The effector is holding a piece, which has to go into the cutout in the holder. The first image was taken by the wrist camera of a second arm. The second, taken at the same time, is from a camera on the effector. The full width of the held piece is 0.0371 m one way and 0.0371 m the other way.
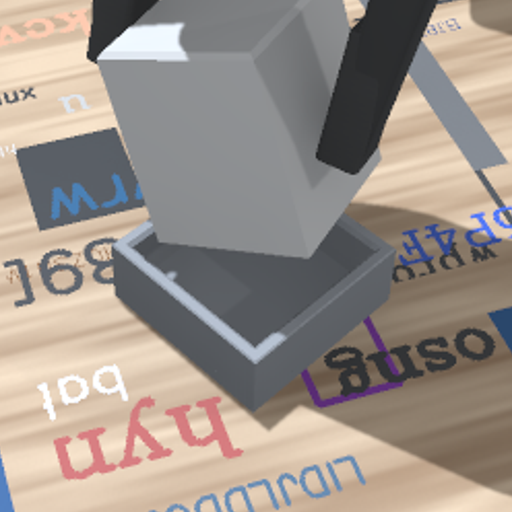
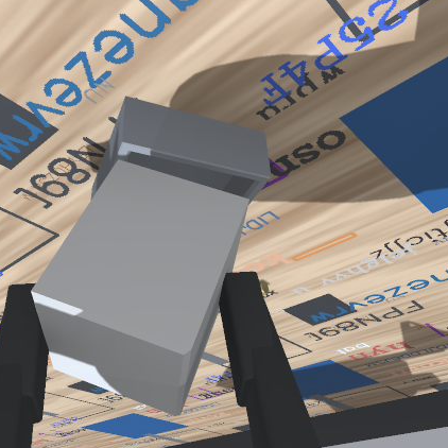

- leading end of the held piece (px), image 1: [272, 204]
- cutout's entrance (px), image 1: [252, 246]
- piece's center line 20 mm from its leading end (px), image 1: [249, 127]
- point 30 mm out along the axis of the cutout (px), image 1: [256, 150]
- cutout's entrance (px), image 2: [173, 205]
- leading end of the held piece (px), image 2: [179, 221]
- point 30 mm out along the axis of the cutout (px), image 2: [173, 292]
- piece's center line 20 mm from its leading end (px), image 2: [154, 273]
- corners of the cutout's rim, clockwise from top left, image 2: [130, 153], [255, 182], [206, 246], [99, 226]
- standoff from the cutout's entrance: 9 mm
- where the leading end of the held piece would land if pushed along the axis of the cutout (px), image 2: [179, 195]
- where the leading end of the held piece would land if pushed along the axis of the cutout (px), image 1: [270, 233]
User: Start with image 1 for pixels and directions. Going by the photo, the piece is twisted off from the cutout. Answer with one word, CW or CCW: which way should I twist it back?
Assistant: CW
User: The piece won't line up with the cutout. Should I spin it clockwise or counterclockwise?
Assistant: Spin it 18° clockwise.
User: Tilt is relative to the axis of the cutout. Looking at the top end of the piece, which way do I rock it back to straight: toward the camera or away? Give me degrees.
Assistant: Toward the camera, 15°
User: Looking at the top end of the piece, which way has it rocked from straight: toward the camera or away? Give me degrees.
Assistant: Away from the camera, 15°
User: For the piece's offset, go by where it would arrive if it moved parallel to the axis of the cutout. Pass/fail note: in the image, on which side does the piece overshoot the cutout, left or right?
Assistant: Right
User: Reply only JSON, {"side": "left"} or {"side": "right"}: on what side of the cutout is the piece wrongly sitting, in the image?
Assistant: {"side": "right"}
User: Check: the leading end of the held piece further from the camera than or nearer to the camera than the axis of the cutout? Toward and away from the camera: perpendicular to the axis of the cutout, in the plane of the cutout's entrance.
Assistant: further
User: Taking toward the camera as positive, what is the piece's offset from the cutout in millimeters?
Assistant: -4 mm
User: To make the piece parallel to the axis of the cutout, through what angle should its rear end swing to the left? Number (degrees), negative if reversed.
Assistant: -16
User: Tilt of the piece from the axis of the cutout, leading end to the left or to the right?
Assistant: right
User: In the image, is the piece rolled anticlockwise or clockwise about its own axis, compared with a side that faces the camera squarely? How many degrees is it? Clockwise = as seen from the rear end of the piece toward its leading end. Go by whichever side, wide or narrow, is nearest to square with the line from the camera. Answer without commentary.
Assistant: 36 degrees clockwise
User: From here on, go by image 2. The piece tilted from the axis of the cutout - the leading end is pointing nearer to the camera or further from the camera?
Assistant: further
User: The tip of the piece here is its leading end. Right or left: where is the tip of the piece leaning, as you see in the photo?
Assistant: right
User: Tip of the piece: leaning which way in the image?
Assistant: Right
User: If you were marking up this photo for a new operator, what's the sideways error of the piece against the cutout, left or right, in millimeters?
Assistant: Right, 2 mm
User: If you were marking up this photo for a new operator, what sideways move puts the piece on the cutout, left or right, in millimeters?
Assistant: Left, 2 mm
